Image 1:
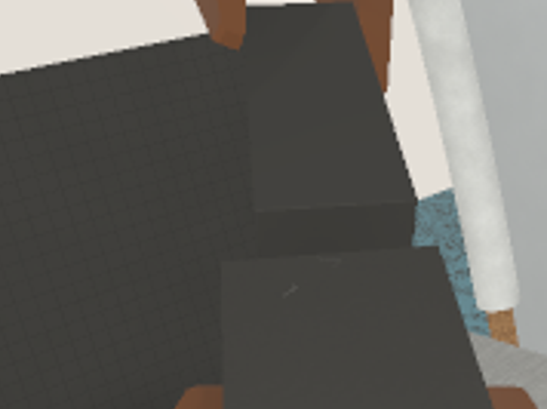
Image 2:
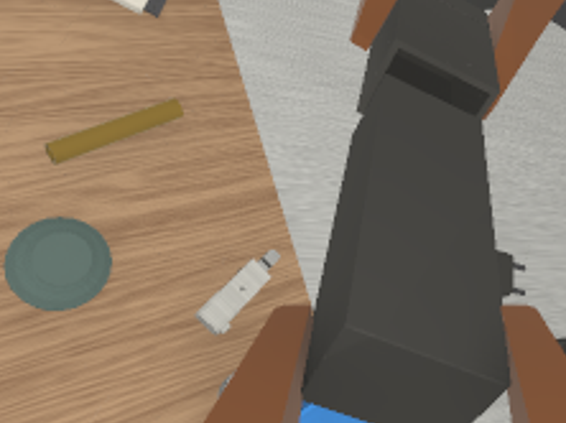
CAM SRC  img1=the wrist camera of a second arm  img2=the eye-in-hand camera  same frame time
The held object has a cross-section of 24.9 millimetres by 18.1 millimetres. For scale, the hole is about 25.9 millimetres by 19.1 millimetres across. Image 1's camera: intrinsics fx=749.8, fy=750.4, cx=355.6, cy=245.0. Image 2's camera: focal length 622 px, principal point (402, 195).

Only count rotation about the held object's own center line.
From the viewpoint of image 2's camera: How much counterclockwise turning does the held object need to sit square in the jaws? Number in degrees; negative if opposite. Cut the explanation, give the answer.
+27
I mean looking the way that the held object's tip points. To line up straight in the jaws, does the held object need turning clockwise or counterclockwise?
counterclockwise
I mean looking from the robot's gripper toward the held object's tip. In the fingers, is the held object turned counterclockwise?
no
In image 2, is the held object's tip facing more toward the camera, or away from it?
away
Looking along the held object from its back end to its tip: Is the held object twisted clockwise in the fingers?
yes
